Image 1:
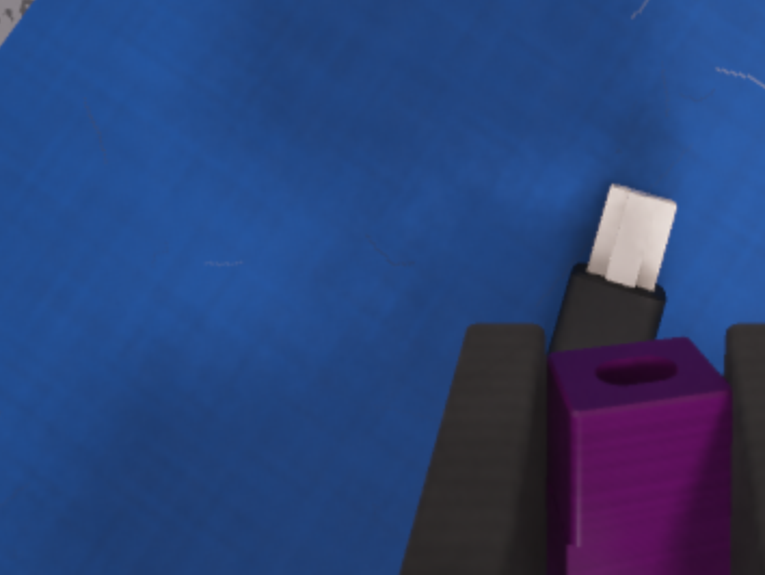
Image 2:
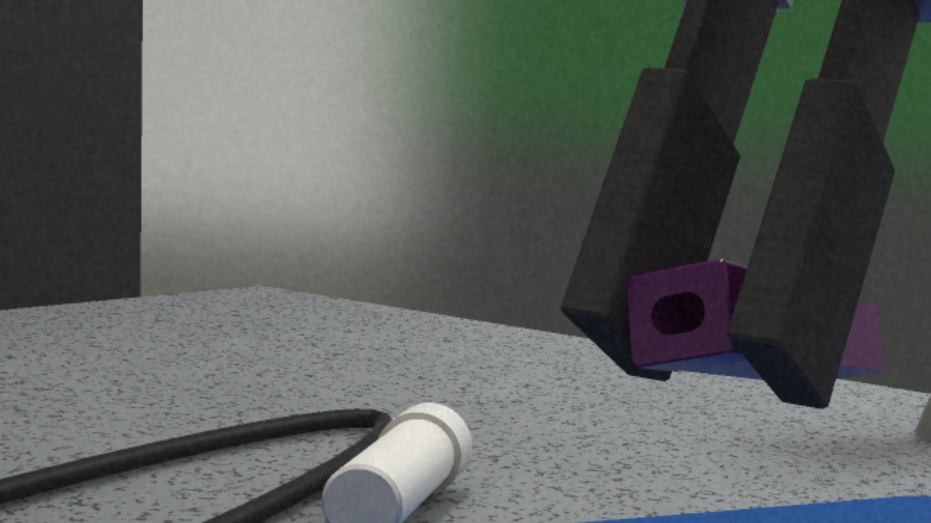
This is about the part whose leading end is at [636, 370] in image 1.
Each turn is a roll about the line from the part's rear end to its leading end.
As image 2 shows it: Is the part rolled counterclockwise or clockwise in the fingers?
counterclockwise
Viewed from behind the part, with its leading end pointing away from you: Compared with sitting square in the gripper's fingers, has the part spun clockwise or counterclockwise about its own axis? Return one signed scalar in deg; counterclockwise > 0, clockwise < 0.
-17
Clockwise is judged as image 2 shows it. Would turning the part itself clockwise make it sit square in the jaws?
yes
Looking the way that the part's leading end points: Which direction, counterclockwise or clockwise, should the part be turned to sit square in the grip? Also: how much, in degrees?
counterclockwise, 17°
